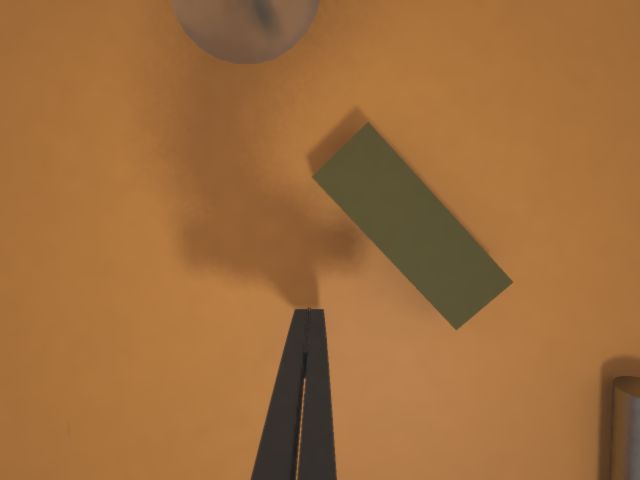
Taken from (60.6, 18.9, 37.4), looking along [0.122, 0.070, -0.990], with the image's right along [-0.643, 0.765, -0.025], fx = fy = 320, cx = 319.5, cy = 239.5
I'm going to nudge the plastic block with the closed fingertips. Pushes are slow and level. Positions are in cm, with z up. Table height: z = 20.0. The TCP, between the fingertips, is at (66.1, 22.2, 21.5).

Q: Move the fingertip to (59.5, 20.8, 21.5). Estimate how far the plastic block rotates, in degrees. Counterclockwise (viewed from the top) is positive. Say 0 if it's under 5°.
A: -23

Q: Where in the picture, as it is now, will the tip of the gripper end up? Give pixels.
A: (373, 202)

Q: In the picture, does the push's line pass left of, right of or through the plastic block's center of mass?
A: Left of it

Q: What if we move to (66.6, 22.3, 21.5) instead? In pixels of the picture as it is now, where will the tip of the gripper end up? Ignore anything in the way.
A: (304, 326)
